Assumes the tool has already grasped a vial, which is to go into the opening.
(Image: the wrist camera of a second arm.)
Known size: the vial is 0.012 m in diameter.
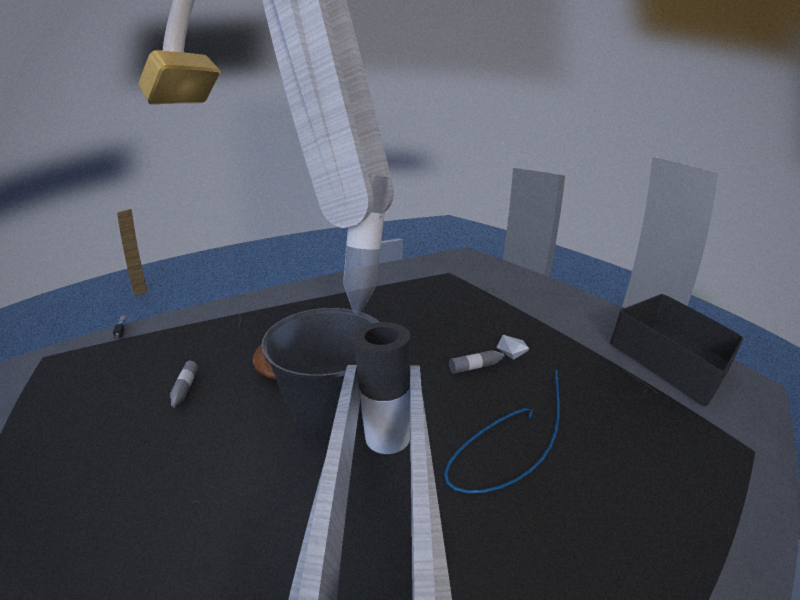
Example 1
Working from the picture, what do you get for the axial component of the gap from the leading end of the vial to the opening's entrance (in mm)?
8.1
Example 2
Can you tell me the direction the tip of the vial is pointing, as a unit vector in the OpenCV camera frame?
[-0.13, 0.95, 0.29]
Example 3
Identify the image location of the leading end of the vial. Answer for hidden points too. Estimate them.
(357, 312)
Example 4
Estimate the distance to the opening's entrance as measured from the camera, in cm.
12.0 cm
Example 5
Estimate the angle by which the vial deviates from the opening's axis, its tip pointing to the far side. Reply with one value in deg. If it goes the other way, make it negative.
-6
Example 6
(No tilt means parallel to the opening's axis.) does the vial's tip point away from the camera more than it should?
no
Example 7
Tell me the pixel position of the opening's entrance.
(381, 335)
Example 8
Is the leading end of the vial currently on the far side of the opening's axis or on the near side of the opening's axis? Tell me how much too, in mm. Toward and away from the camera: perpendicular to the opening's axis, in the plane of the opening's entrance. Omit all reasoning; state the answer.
4.4 mm to the far side
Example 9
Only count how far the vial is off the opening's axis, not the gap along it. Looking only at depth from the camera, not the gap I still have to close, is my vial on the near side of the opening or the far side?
It's on the far side.
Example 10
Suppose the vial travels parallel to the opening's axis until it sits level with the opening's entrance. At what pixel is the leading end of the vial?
(358, 331)
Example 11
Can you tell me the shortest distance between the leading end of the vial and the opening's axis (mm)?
9.5
